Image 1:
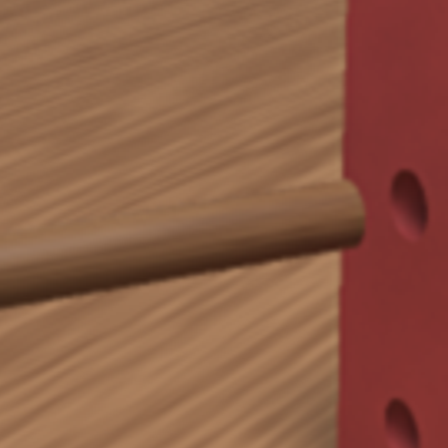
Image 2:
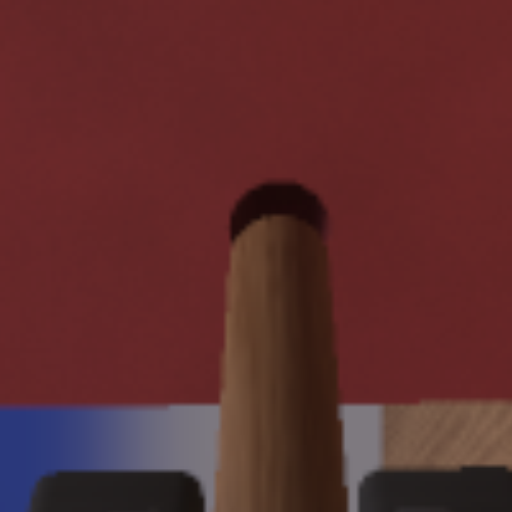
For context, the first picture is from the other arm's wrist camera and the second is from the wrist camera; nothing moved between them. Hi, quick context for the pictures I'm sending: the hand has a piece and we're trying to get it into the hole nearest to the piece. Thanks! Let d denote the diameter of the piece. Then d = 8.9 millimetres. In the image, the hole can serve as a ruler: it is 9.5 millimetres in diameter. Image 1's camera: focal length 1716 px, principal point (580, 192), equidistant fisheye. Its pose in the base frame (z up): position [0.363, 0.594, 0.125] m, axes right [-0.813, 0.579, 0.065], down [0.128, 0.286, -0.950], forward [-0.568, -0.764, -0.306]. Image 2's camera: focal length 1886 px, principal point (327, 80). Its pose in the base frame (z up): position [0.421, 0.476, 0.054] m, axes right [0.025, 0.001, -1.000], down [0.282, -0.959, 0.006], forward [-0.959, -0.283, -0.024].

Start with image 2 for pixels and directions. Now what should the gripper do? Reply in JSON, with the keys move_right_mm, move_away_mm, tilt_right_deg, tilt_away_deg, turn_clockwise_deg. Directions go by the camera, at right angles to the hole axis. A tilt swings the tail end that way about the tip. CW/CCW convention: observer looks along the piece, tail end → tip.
{"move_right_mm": 0.0, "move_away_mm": 0.0, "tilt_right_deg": 0, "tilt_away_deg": 0, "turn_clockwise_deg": 0}
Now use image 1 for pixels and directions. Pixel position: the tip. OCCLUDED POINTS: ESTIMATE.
(348, 214)
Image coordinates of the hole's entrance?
(408, 204)
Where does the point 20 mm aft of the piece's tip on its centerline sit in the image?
(205, 237)
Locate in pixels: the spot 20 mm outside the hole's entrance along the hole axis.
(271, 226)
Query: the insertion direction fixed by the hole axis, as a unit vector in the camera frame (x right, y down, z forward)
[0.80, -0.13, 0.58]
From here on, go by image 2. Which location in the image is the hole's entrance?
(279, 228)
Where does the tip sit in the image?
(279, 262)
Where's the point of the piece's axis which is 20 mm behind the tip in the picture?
(280, 353)
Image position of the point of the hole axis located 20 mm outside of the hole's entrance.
(279, 309)
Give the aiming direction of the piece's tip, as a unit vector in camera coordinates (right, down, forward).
[-0.03, -0.26, 0.96]
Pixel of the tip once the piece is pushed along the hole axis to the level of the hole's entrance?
(279, 228)
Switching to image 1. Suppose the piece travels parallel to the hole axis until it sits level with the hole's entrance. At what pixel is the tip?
(408, 204)
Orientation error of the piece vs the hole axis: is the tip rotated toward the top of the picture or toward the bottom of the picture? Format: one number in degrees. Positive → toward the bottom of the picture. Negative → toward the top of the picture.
0
